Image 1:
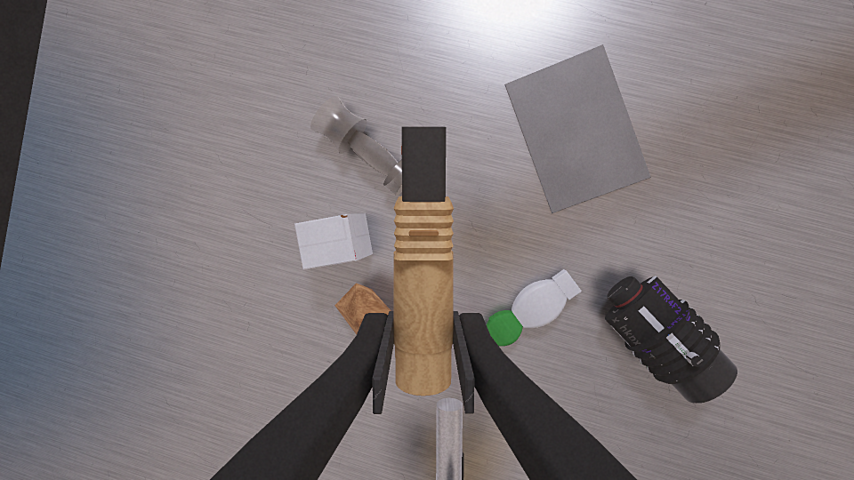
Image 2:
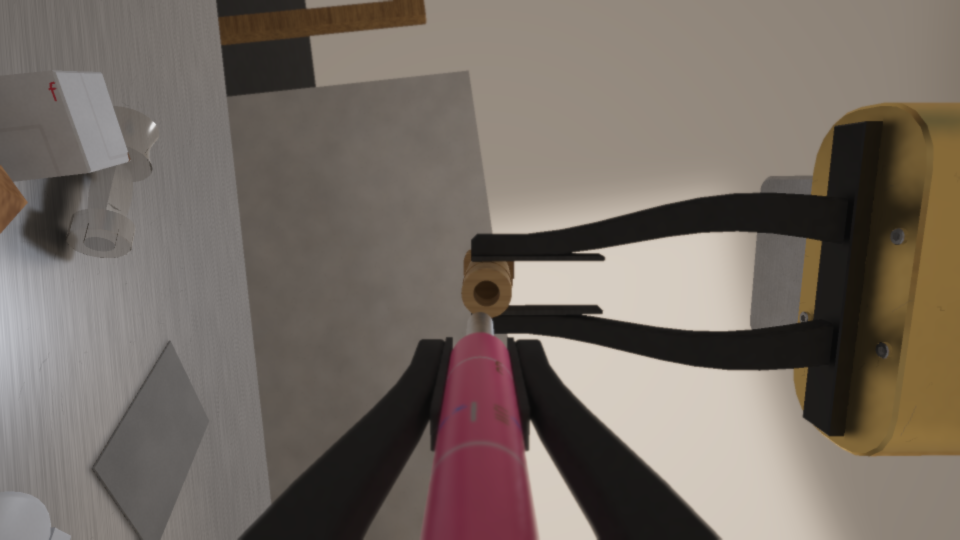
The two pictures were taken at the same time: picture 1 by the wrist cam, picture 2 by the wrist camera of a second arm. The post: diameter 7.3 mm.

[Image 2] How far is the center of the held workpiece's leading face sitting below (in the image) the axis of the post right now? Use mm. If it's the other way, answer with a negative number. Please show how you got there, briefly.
Leading end at (486, 293), post at (480, 324)
Gap along the axis ≈ 7.6 mm
Pushed straight on, it lands at (486, 299)
Its miss has a component of 25.2 px up in the image
Scale that way ≈ 3.46 px/mm
Offset = 25.2 / 3.46 = 7.3 mm
Final answer: -7.3
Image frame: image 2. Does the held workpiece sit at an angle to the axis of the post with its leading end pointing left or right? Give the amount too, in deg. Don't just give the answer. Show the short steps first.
Leading end at (486, 293)
50 mm back along its center line: (488, 266)
If it were straight, that would be at (485, 266)
The difference has a component of 3.9 px right
At about 2.58 px/mm, that's 3.9 / 2.58 = 1.5 mm
Its tail end leans asin(1.5 / 50) = 2° that way, so its leading end points left
Final answer: left, 2°
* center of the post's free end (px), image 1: (449, 404)
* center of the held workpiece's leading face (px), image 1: (423, 381)
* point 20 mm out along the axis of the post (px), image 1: (450, 335)
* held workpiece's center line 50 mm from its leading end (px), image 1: (423, 197)
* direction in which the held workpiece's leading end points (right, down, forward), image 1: [0.00, 0.98, 0.19]
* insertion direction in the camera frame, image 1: [0.00, 0.99, 0.16]
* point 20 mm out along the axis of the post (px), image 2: (480, 307)
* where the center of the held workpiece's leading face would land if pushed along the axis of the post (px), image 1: (423, 408)
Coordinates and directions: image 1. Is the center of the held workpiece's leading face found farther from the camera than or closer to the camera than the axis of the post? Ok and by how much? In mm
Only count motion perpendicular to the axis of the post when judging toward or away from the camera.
closer, 2.2 mm
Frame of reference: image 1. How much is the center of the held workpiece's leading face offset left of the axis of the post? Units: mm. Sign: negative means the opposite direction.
7.2
